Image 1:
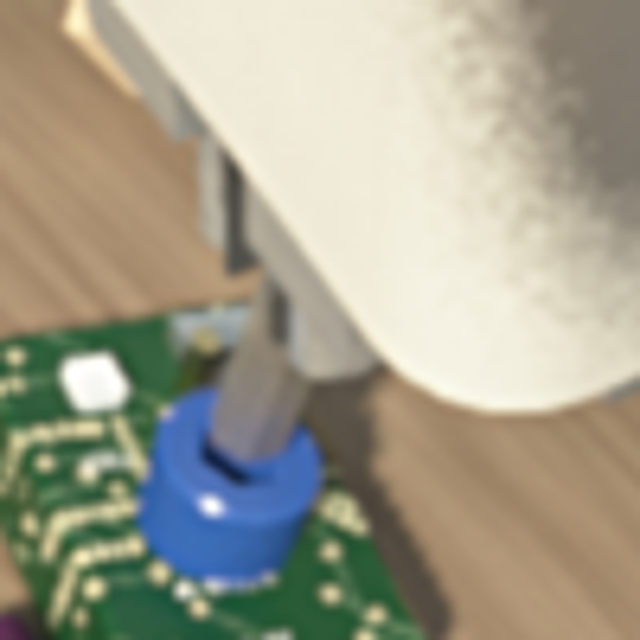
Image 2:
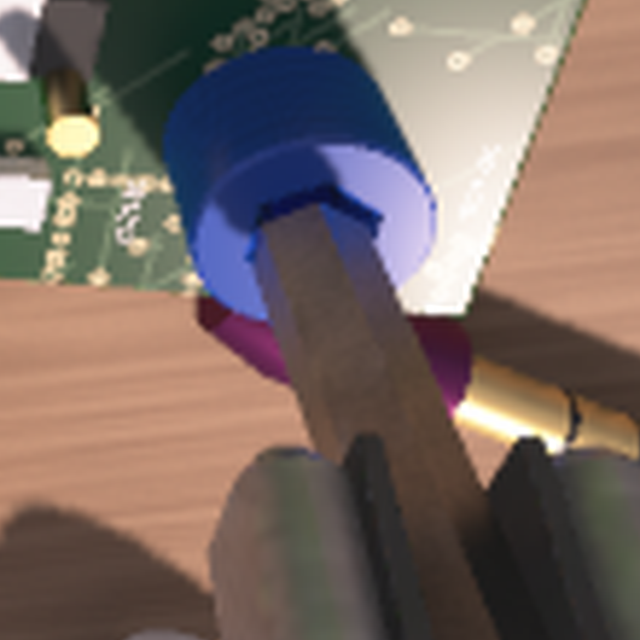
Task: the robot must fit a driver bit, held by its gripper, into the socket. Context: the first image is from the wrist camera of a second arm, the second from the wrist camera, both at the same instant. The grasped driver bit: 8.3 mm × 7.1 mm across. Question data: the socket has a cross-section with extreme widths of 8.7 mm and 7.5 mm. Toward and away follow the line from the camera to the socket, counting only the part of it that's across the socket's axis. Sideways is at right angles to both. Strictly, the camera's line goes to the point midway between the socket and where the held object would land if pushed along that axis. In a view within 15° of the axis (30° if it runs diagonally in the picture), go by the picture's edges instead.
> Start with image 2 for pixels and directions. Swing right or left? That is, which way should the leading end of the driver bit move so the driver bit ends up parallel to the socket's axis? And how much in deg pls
1° right
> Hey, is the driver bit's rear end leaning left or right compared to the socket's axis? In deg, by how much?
1° right
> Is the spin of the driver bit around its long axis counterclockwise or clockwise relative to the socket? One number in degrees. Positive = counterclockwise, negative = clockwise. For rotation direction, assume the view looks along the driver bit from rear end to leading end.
6
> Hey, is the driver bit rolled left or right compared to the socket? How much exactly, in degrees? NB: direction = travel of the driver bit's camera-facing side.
6° left
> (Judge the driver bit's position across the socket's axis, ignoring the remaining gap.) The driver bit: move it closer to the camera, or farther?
Farther
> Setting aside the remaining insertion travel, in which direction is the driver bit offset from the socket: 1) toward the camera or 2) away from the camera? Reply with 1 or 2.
1
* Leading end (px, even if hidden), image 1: (245,435)
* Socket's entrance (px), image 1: (241,451)
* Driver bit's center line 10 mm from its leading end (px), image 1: (271,369)
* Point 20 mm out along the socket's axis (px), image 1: (292,315)
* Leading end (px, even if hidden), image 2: (307,244)
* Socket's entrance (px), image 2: (313,237)
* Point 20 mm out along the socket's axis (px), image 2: (399,465)
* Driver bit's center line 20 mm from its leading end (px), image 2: (398,475)
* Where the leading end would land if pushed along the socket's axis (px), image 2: (302,231)
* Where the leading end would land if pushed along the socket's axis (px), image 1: (241,444)
